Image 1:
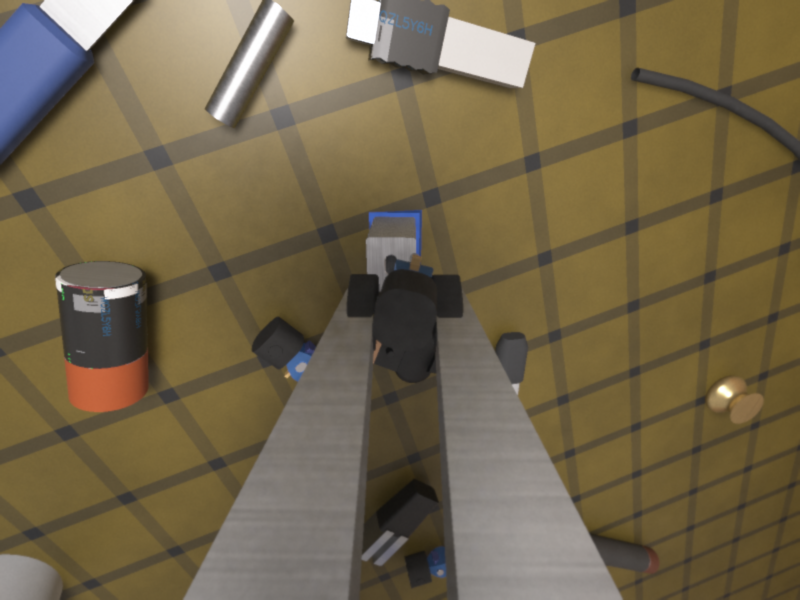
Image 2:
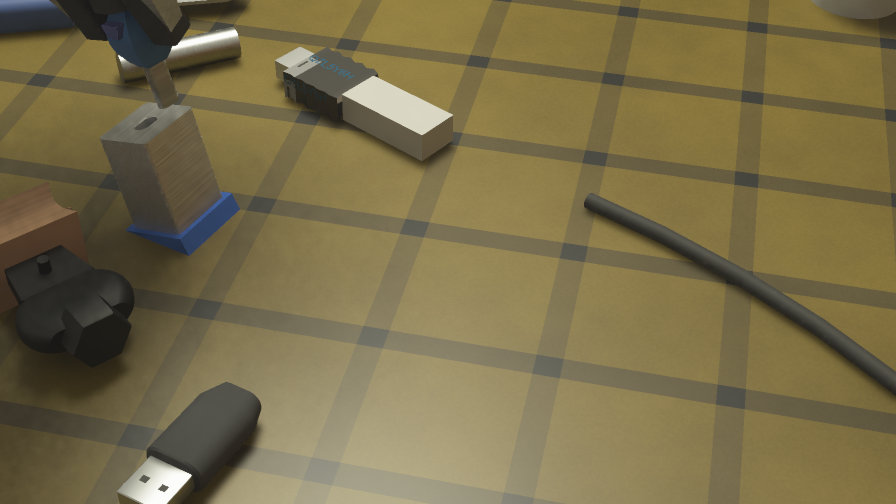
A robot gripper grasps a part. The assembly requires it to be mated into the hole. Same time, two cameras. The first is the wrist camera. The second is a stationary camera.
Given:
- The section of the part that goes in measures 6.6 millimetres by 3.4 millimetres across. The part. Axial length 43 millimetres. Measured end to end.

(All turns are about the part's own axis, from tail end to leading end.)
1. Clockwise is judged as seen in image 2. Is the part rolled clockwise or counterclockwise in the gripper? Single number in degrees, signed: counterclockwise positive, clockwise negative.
-12
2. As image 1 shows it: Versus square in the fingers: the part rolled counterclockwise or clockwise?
clockwise
